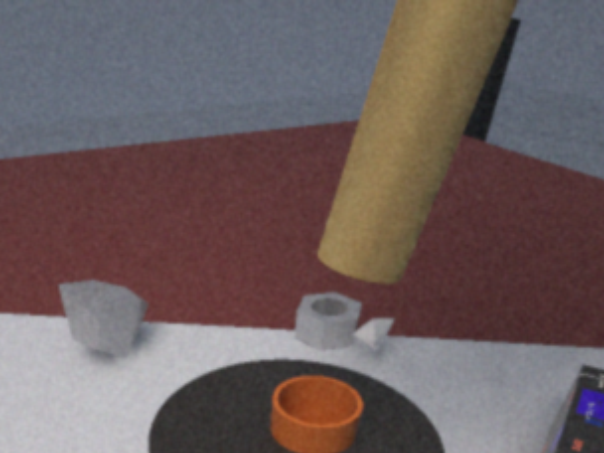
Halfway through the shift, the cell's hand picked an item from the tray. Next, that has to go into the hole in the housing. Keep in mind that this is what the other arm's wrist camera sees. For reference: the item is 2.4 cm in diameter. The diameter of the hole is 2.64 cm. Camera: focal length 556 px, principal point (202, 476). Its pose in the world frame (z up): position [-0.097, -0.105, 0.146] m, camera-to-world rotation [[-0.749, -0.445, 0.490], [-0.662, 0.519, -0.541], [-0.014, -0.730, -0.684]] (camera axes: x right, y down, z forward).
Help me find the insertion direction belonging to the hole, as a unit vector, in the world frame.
[0.00, 0.00, -1.00]

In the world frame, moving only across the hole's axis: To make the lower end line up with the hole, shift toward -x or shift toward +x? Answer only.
+x

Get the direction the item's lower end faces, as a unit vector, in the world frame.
[0.12, 0.16, -0.98]

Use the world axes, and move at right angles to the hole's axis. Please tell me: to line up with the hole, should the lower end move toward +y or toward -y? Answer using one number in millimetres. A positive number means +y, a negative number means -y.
5

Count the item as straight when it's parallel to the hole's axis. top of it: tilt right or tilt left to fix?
left

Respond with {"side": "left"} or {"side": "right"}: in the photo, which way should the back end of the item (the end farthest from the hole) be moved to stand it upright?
{"side": "left"}

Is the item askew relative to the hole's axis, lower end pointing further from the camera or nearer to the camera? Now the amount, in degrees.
Nearer, 5°

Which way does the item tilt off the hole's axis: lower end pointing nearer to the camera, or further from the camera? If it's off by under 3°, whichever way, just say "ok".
Nearer
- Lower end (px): (359, 264)
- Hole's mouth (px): (317, 400)
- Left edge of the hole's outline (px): (277, 395)
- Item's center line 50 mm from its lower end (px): (442, 39)
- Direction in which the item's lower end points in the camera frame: [-0.18, 0.74, 0.64]
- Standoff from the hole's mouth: 45 mm
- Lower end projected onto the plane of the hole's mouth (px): (335, 398)
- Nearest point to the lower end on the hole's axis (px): (337, 266)
